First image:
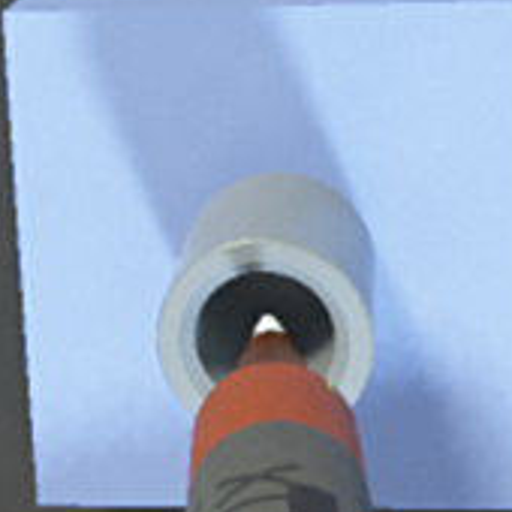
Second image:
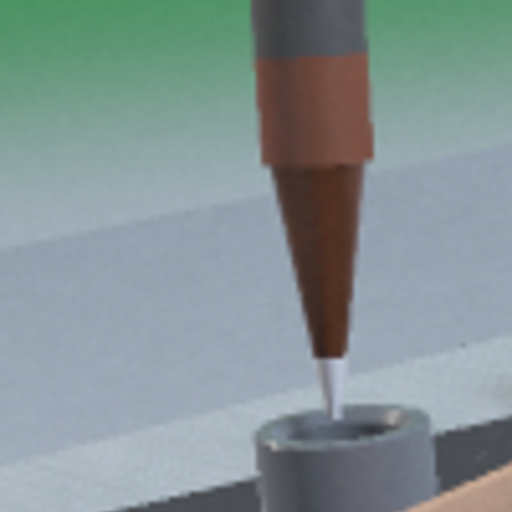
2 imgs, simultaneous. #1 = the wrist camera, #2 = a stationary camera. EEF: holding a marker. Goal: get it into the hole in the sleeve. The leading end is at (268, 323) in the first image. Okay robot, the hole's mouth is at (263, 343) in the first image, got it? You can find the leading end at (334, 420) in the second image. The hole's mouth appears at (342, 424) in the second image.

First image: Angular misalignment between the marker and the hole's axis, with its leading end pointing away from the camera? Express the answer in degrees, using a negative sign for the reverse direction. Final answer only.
4
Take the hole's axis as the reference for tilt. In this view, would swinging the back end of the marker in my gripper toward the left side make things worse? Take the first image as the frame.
No
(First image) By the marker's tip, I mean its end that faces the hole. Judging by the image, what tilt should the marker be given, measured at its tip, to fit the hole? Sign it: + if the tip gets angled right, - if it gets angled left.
4°
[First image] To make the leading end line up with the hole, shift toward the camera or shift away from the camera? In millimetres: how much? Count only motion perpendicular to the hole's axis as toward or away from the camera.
2.9 mm away
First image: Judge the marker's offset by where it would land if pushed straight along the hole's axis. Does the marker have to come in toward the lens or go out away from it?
out
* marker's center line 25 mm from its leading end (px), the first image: (272, 392)
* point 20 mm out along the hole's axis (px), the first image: (250, 408)
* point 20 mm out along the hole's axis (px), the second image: (329, 298)
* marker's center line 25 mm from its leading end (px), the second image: (324, 260)
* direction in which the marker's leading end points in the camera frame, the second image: [0.05, 0.98, 0.19]
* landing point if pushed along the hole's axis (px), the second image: (334, 421)
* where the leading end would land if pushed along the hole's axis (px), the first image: (268, 322)
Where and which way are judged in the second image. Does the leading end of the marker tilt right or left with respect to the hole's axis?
left
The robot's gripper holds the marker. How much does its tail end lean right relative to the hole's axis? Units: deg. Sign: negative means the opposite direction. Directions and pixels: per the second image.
2
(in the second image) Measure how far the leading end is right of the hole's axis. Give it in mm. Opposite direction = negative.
-1.2
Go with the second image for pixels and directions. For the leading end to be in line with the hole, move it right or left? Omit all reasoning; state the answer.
right
